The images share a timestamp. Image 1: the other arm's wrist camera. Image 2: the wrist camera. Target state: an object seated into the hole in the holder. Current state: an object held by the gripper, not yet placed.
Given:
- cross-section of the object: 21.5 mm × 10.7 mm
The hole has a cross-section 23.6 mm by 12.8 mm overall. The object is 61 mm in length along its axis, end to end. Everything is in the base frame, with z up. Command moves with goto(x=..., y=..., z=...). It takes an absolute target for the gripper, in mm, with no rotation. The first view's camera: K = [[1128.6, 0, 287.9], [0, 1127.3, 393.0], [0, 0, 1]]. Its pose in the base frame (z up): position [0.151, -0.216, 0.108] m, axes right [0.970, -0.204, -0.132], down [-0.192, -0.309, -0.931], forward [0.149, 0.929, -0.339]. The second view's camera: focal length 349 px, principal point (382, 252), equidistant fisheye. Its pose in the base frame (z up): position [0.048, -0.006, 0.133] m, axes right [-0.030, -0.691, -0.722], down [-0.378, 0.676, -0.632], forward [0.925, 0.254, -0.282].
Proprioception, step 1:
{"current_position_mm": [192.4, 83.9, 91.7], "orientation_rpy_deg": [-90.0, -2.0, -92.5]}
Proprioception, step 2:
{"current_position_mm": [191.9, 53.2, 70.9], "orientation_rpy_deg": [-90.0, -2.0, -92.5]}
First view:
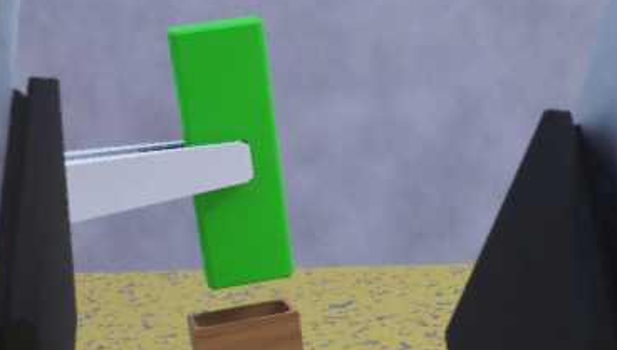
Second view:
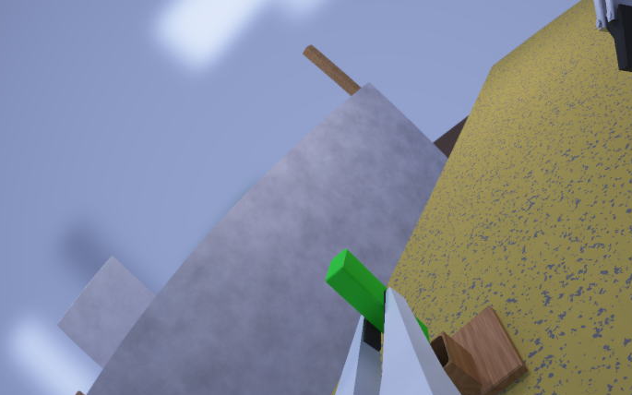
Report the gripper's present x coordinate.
191.9 mm
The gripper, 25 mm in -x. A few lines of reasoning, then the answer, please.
Now at [191.9, 53.2, 70.9]
Move by [-25.0, 0.0, 0.0]
x: 191.9 - 25.0 = 166.9
y: 53.2 + 0.0 = 53.2
z: 70.9 + 0.0 = 70.9
Answer: goto(x=166.9, y=53.2, z=70.9)
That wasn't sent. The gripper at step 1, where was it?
[192.4, 83.9, 91.7]
